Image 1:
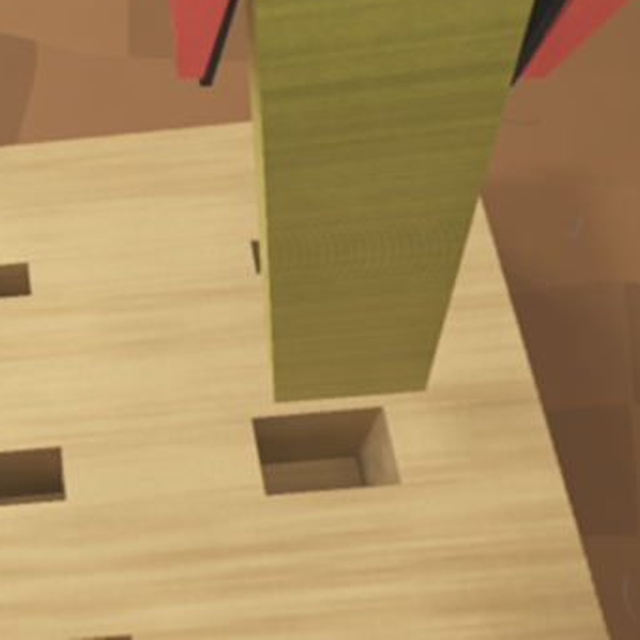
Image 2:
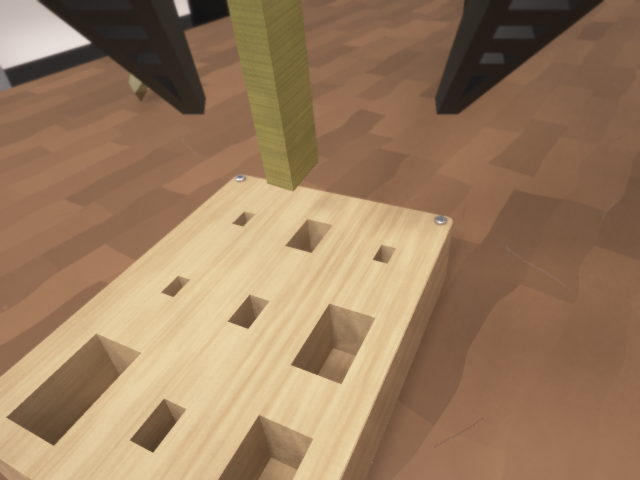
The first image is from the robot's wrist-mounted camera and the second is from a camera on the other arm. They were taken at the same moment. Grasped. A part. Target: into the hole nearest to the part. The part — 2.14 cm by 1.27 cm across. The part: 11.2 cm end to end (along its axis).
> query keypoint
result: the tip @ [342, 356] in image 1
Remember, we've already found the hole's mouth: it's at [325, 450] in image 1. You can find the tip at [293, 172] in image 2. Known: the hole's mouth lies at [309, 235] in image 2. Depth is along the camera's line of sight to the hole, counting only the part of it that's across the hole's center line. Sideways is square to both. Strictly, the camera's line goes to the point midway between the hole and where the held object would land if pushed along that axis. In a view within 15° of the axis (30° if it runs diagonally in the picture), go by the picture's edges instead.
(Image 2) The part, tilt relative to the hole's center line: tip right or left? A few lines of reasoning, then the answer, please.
Tip at [293, 172]
50 mm back along its center line: [274, 57]
If it were straight, that would be at [278, 49]
The difference has a component of 4.3 px left
At about 2.87 px/mm, that's 4.3 / 2.87 = 1.5 mm
Its rear end leans asin(1.5 / 50) = 2° that way, so its tip points right
So: right
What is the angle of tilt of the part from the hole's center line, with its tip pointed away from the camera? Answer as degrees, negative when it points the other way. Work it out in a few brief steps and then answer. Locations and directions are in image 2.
If it were straight, the part would be seen about 60° from end-on
It's seen about 52° from end-on
Its rear end leans 60 - 52 = 8° toward the camera, so its tip points away from the camera
So: 8
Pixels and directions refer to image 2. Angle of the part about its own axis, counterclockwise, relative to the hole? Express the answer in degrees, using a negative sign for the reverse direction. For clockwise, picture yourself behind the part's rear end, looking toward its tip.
-3
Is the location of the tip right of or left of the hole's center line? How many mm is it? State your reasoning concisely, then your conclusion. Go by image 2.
Tip at [293, 172], hole at [309, 235]
Gap along the axis ≈ 34.0 mm
Pushed straight in, it lands at [301, 235]
Its miss has a component of 8.3 px left
Scale that way ≈ 2.14 px/mm
Offset = 8.3 / 2.14 = 3.9 mm
So: left, 3.9 mm
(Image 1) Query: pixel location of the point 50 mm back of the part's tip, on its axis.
[355, 221]
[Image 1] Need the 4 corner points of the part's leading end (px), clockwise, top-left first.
[264, 322], [410, 308], [425, 391], [274, 403]
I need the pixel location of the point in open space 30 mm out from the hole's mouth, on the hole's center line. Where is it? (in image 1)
[355, 386]
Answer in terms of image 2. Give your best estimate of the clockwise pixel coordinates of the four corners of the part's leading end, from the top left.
[293, 154], [318, 161], [293, 191], [267, 183]
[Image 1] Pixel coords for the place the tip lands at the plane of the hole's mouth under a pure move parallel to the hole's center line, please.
[310, 432]
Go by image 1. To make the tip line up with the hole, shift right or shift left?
right
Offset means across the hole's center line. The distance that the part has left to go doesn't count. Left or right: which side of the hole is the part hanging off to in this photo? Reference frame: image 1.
left
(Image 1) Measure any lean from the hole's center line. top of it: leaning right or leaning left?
left
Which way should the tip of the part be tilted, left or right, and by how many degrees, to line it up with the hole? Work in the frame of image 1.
Left, 5 degrees
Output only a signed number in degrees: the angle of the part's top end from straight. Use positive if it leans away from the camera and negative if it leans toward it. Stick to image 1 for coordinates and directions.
-7
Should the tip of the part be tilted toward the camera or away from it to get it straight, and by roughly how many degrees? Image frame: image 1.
Toward the camera, 7°
